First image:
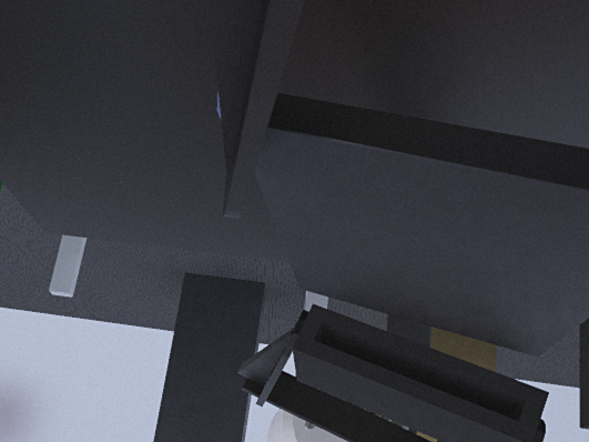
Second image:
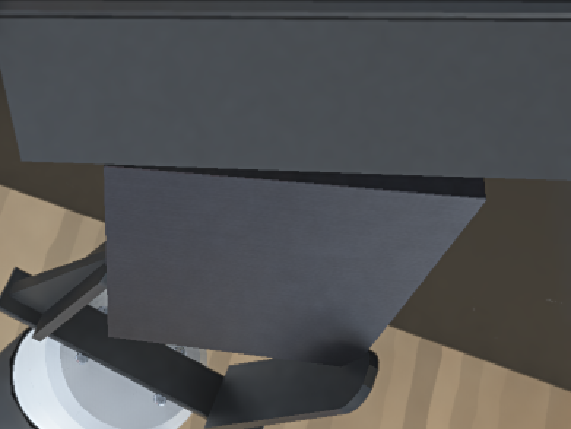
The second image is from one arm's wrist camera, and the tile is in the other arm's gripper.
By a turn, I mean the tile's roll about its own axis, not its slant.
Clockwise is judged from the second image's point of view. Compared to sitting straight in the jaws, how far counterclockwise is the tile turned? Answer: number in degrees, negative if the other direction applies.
15

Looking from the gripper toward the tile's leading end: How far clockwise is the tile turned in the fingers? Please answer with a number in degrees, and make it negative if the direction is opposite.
15

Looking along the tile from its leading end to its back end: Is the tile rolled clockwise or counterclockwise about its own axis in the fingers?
counterclockwise

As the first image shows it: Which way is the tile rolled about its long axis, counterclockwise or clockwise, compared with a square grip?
clockwise
